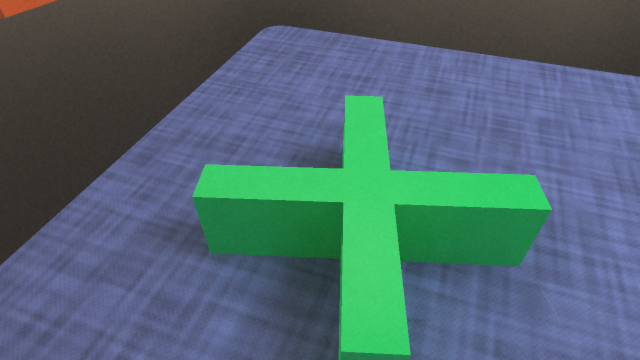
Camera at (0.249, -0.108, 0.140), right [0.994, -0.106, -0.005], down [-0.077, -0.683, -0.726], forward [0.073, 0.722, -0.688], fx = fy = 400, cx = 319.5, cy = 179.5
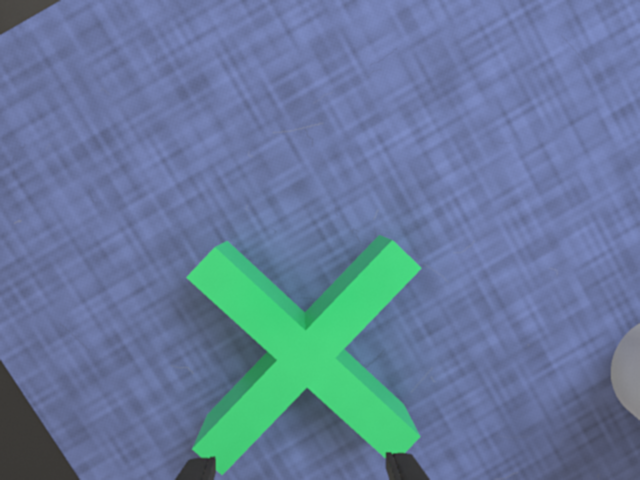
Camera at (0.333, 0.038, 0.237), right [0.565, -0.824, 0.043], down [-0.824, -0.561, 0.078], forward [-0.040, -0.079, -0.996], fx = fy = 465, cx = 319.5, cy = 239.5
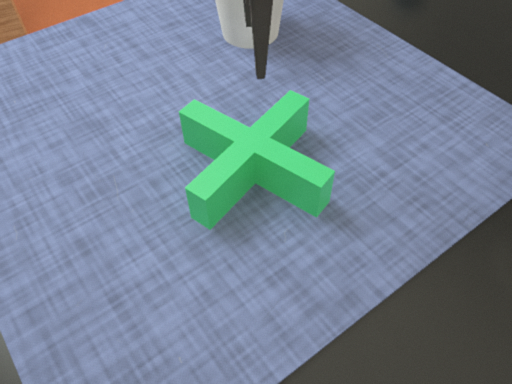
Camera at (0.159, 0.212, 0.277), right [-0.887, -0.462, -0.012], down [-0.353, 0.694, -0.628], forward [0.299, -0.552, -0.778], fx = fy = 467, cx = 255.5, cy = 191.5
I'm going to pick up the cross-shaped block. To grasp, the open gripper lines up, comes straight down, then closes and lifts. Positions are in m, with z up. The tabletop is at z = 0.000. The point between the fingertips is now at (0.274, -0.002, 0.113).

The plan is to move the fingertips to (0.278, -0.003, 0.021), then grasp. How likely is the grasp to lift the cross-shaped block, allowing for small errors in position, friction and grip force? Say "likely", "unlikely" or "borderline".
likely

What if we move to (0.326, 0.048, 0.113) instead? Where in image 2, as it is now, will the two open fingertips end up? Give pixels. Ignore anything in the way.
(164, 202) and (343, 202)

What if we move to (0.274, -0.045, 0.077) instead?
(333, 471) and (462, 467)
